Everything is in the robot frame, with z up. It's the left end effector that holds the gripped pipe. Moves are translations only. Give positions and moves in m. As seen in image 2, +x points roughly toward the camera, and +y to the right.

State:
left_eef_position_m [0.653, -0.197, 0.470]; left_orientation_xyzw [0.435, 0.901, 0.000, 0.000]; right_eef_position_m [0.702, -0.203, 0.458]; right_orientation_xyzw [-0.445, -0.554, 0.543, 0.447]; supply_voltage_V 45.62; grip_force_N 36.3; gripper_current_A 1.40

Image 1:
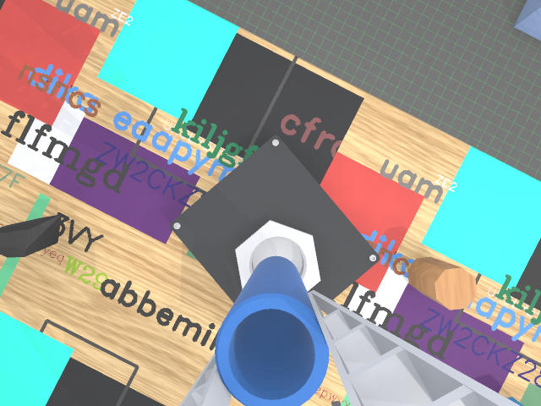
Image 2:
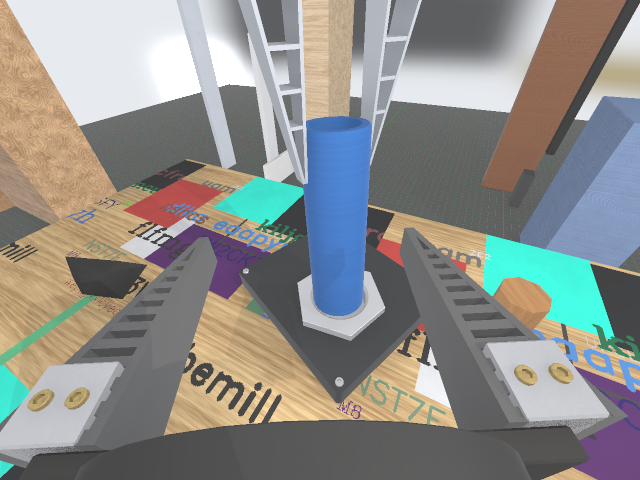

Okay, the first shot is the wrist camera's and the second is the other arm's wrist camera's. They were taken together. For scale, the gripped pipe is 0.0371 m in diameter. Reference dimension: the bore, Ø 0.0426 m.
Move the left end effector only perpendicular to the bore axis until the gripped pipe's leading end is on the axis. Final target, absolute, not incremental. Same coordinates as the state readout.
[0.643, -0.197, 0.470]
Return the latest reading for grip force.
36.3 N
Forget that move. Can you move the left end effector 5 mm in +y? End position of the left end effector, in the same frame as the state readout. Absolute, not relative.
[0.653, -0.192, 0.470]
